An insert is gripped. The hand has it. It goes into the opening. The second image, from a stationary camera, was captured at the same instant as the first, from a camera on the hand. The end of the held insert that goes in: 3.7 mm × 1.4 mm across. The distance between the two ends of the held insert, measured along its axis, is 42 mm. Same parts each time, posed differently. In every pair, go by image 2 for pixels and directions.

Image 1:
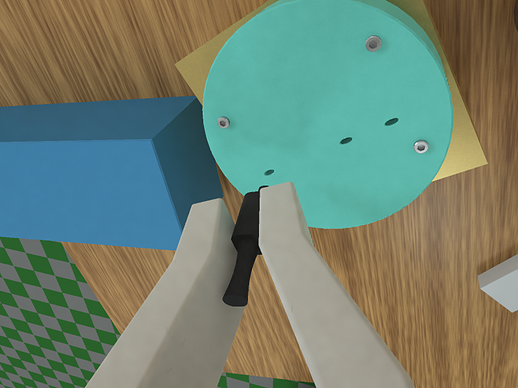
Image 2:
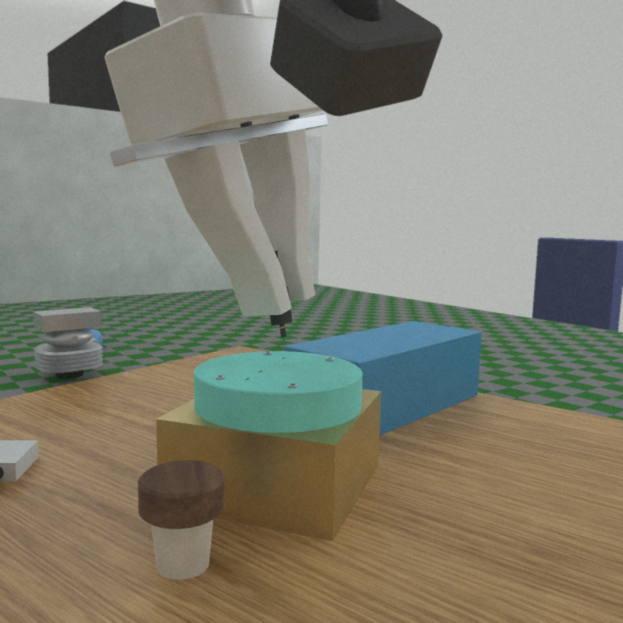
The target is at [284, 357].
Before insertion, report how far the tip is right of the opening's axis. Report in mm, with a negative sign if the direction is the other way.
-0.2
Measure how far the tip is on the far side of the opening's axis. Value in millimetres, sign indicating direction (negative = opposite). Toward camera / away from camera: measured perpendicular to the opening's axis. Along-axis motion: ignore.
-1.9
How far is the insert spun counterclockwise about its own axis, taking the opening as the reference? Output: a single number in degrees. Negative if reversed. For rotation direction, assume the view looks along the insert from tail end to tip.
-19
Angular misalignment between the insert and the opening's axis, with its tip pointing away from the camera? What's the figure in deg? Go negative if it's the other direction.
-3

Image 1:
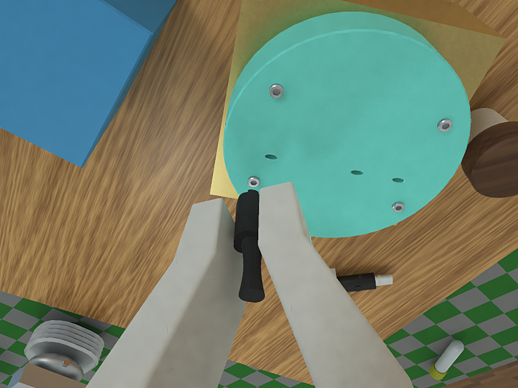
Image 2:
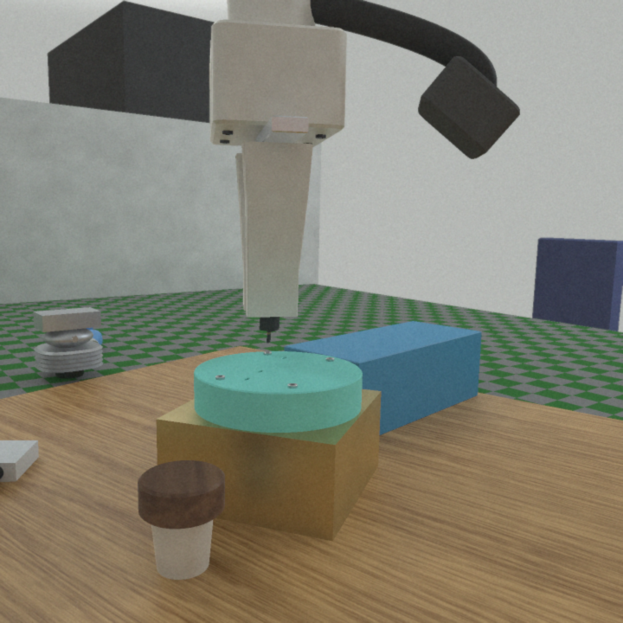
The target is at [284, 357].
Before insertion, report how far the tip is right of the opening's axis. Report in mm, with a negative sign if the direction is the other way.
-7.8
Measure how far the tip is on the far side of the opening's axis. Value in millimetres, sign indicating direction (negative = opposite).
7.2
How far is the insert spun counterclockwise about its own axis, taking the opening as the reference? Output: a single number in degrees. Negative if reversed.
-2
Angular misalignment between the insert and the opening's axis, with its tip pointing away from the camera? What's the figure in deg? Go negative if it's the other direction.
2

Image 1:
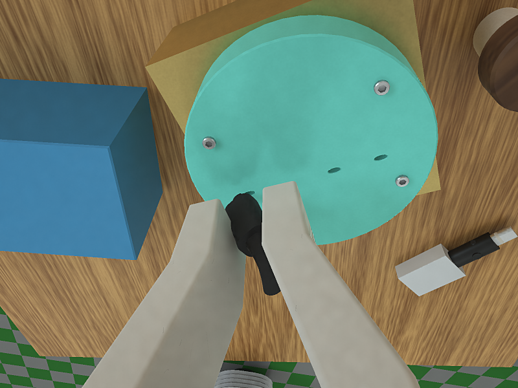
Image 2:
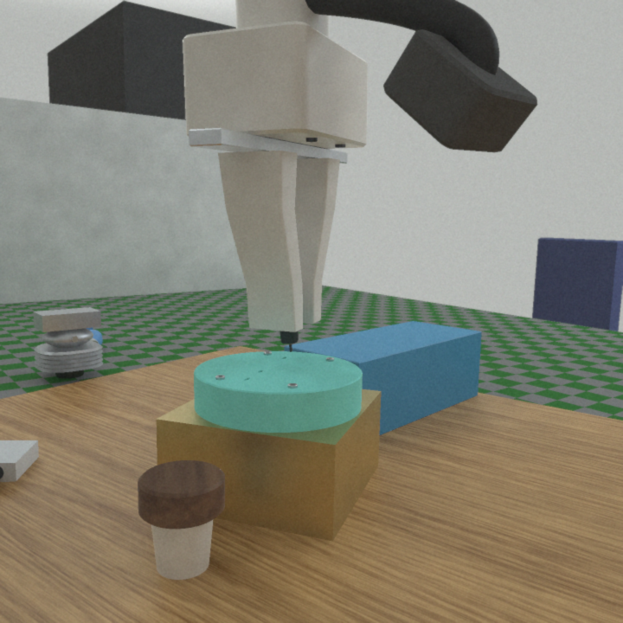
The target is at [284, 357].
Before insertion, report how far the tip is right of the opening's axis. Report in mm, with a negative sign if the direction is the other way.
3.4
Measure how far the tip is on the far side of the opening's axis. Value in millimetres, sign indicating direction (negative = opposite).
1.9
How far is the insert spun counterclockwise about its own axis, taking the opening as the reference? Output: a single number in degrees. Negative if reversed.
17
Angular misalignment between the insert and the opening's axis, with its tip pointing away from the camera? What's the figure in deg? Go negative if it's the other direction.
20
